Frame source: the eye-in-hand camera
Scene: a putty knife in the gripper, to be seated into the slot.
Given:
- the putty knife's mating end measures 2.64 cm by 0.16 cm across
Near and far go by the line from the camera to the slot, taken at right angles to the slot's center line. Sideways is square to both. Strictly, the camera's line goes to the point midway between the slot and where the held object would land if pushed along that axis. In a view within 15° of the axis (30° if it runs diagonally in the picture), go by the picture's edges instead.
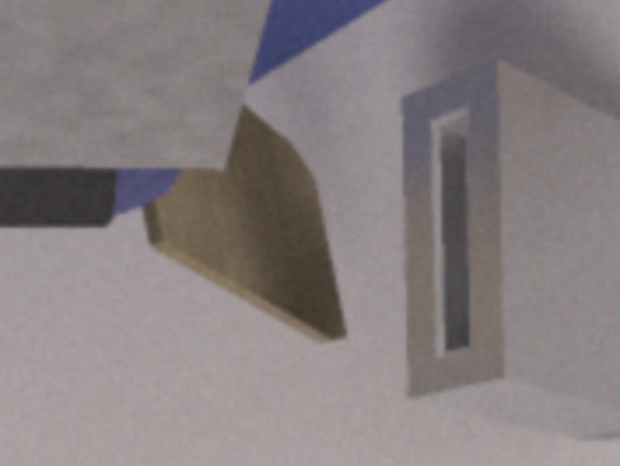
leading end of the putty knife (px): (329, 259)
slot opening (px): (451, 233)
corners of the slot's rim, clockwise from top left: (436, 124), (462, 114), (467, 344), (441, 351)
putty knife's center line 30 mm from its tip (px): (233, 192)
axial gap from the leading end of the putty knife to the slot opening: 2 mm
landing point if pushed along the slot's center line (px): (337, 262)
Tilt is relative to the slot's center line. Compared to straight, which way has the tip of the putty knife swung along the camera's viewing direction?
Away from the camera
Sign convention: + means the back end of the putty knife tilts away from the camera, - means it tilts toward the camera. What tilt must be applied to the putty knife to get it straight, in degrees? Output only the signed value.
+15
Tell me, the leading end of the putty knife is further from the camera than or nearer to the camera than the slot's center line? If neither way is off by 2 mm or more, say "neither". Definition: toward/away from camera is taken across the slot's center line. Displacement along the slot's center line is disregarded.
further
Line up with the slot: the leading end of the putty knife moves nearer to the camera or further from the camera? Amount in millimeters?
nearer, 16 mm
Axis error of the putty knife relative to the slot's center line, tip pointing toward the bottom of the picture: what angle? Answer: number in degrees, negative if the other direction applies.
8
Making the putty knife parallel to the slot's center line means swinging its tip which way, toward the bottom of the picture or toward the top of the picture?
up
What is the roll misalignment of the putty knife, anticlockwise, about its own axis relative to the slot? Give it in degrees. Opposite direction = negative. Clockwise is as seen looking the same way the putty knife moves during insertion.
10
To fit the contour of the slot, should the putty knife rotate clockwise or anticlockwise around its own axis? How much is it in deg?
clockwise, 10°
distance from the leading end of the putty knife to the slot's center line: 18 mm
